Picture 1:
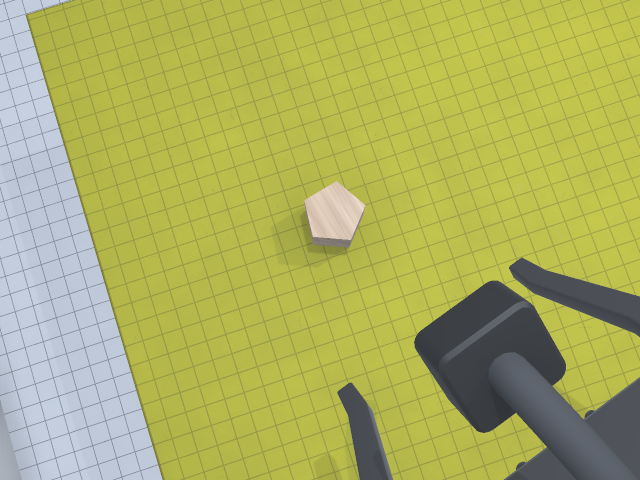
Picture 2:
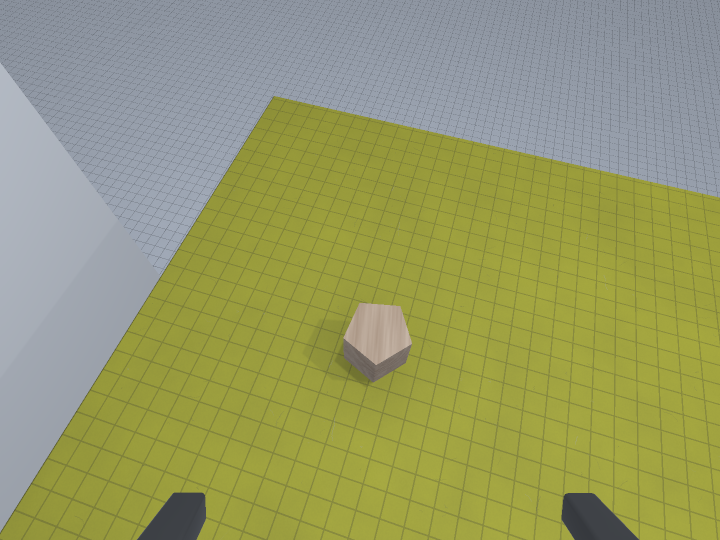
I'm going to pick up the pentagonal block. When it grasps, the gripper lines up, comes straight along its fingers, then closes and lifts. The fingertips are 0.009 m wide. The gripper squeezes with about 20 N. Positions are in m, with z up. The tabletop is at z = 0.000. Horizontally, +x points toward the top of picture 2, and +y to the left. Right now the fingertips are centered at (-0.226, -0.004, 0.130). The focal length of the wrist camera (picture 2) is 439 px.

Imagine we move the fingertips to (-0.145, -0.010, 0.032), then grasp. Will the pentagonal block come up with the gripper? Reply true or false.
false

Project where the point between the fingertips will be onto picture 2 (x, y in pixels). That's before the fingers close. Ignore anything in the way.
(379, 353)

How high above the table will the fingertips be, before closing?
0.032 m

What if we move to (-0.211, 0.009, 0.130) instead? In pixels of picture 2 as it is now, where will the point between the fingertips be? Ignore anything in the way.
(341, 450)

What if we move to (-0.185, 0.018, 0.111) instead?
(319, 382)
